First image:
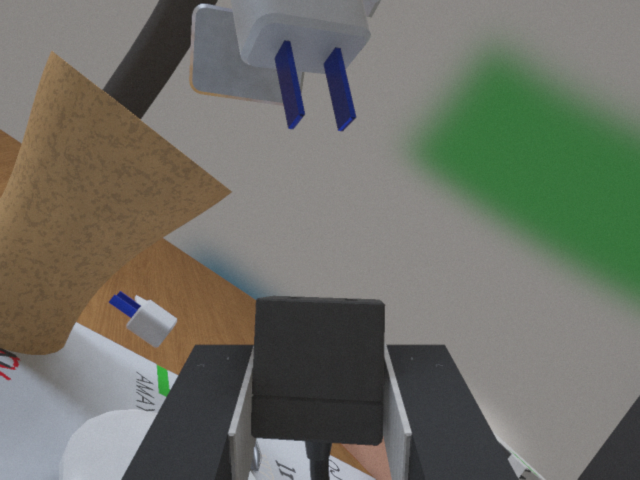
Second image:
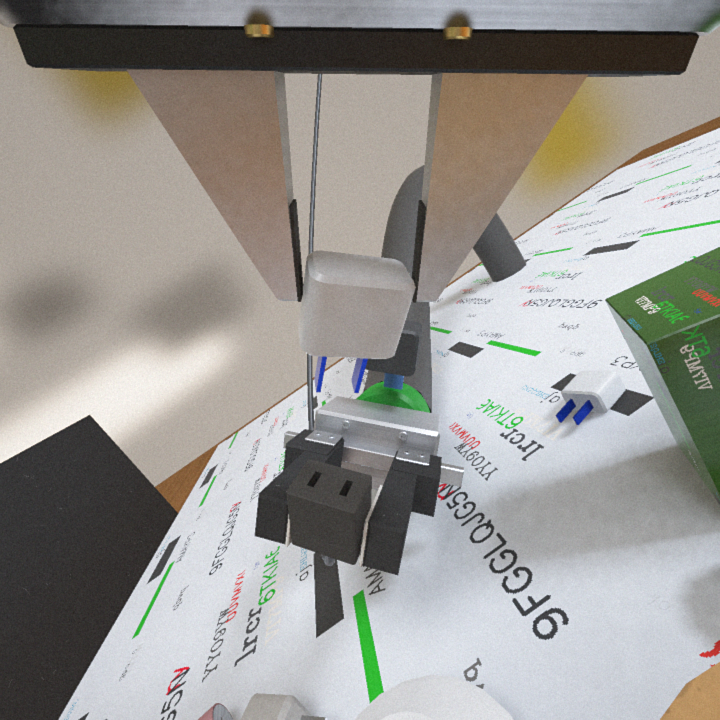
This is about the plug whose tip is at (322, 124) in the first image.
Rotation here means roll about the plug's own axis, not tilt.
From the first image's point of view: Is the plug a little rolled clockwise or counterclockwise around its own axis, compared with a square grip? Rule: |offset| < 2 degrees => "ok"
clockwise
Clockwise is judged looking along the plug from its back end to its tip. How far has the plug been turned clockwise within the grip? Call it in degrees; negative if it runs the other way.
-10
